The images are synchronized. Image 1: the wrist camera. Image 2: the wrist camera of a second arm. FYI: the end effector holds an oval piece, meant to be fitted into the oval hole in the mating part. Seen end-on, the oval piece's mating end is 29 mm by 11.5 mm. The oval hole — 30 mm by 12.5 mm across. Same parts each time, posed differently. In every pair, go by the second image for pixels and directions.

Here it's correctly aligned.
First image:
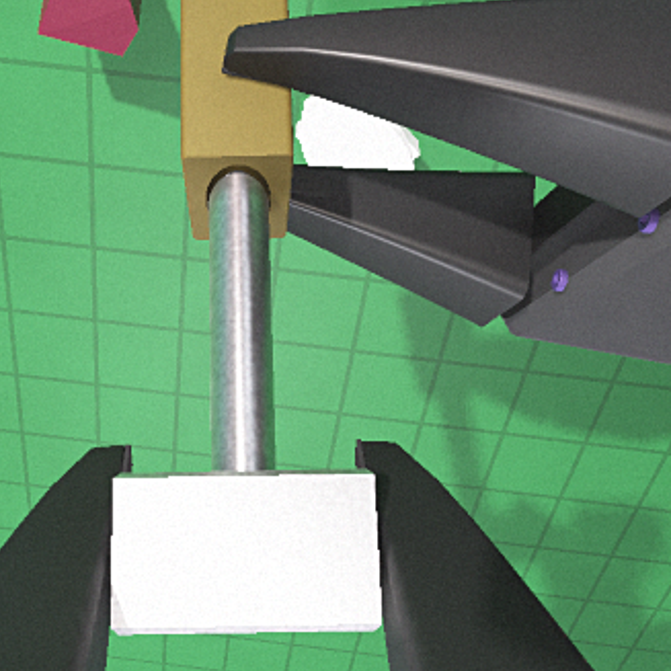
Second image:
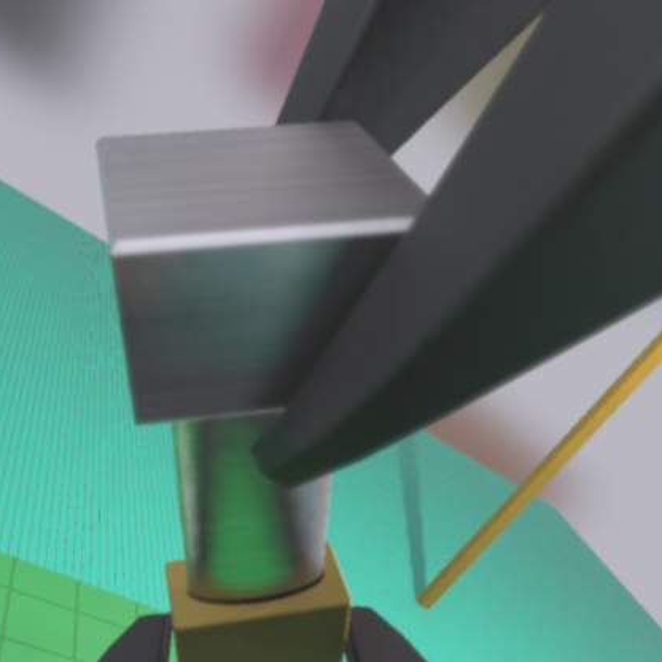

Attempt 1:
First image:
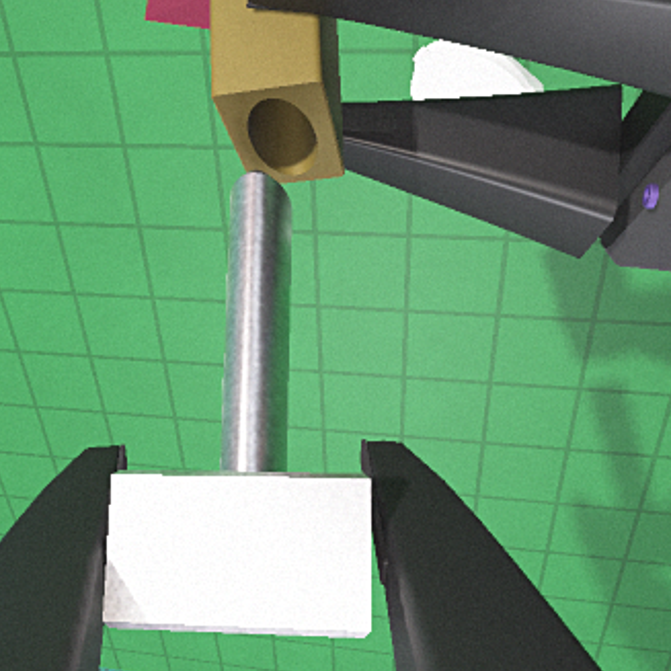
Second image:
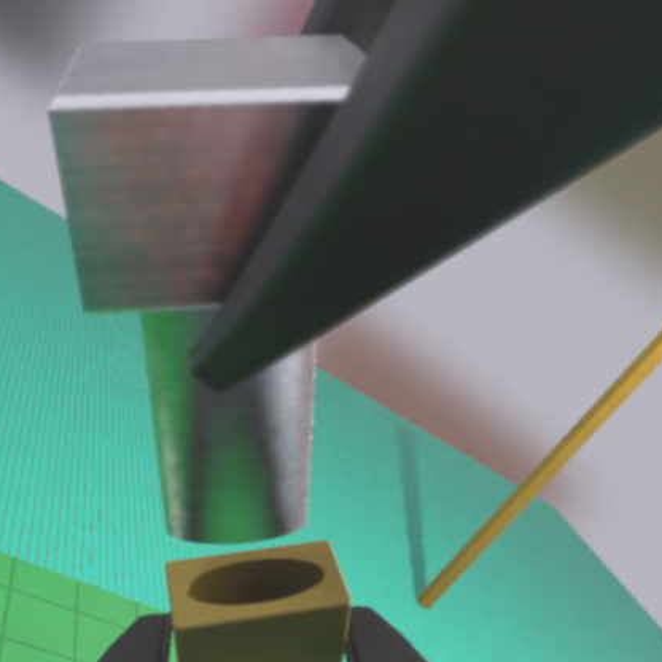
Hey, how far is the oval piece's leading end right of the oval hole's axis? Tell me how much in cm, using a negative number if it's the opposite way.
-0.37
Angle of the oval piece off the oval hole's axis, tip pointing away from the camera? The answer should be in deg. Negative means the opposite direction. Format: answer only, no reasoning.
-2.9
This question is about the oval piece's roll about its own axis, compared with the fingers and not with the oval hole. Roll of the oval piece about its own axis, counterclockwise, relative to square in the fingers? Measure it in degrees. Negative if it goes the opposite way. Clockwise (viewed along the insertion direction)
6.5
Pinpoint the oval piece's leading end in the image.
(237, 529)
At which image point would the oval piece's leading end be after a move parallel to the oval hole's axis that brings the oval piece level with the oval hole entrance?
(238, 566)

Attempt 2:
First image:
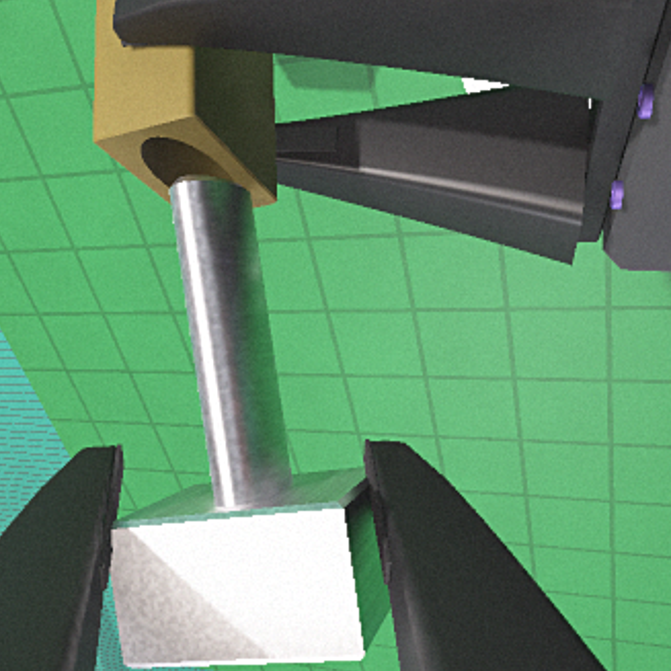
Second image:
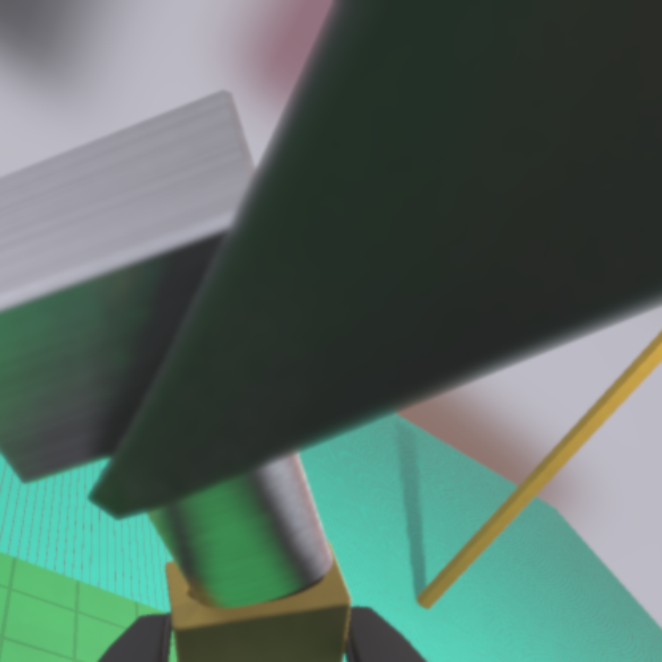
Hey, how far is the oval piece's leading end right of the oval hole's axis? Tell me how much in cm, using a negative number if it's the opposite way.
0.20
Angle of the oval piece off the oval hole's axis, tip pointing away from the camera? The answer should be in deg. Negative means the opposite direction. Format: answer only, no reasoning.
3.9
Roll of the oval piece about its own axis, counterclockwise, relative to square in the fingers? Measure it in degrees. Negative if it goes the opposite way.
18.2
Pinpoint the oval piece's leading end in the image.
(265, 582)
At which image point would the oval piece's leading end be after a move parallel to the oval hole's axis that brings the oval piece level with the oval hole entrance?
(265, 595)
